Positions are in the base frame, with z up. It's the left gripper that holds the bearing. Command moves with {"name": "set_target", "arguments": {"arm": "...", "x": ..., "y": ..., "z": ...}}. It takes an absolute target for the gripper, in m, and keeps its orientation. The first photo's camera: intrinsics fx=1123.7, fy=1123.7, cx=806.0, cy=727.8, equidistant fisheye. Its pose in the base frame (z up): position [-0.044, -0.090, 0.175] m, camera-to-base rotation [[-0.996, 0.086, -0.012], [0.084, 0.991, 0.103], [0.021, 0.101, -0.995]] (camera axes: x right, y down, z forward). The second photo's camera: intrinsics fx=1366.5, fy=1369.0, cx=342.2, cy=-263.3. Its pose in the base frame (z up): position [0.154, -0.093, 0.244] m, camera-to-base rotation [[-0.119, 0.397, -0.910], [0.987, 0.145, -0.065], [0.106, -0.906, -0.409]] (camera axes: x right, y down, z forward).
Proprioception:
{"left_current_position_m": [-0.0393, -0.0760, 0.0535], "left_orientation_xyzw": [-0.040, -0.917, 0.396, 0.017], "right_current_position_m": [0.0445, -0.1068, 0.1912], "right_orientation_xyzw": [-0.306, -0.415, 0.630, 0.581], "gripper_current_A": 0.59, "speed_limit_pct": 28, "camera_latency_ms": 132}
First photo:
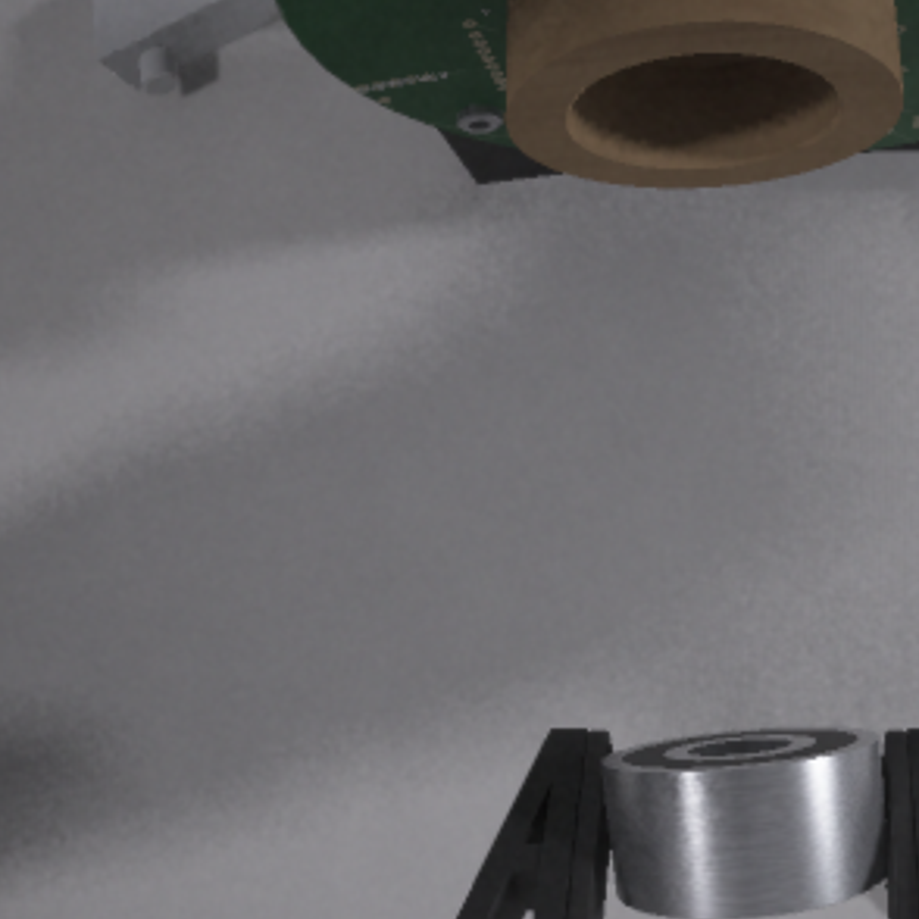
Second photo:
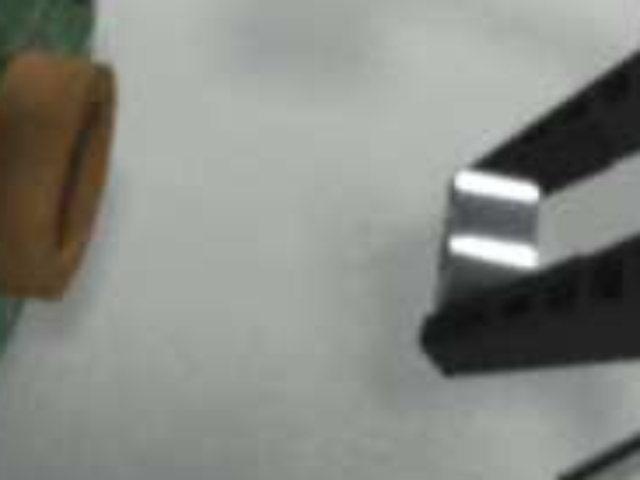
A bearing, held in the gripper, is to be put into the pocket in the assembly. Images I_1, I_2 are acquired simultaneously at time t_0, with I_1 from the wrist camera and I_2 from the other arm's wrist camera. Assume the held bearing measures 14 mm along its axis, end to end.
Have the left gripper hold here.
{"name": "set_target", "arguments": {"arm": "left", "x": -0.0393, "y": -0.0760, "z": 0.0535}}
